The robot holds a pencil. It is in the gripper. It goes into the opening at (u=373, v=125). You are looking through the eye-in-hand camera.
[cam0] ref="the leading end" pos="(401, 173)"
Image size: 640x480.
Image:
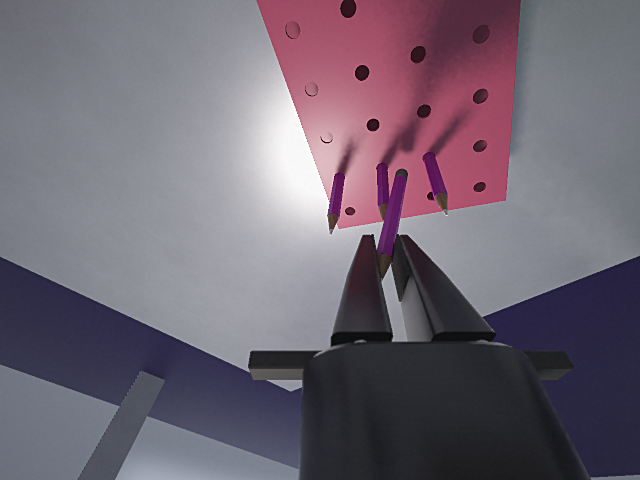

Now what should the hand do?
Tilt the pencil's rear end 9° right and 6° farther from the camera, pivoting on its leading end. Shift the pencil 15.6 mm left and 28.6 mm closer to the camera. Then slide it straight in.
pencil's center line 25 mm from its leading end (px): (398, 191)
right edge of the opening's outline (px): (379, 124)
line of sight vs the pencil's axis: 25°
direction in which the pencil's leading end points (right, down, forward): [0.29, -0.59, 0.75]
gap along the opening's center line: 17.5 mm
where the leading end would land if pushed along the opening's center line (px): (400, 161)
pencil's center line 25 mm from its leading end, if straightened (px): (404, 194)
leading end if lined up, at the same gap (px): (373, 135)
